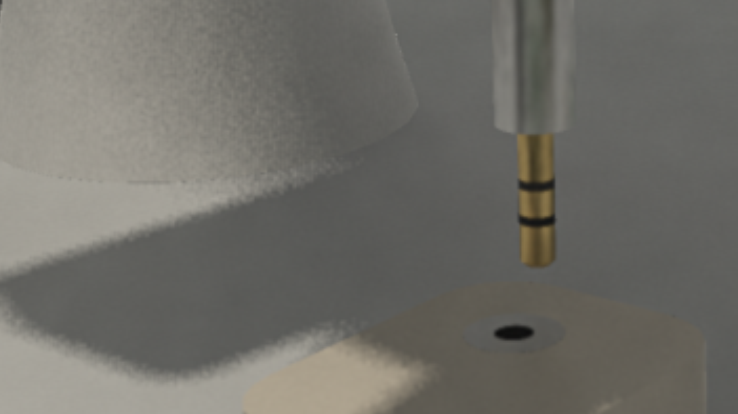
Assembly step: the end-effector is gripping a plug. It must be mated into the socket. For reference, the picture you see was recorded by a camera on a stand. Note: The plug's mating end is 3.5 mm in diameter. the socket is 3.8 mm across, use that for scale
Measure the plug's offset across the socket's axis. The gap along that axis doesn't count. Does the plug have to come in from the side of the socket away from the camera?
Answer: Yes
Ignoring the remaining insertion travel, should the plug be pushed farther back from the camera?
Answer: No.
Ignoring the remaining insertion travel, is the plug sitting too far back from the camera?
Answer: Yes.
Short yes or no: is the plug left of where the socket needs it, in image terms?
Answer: No
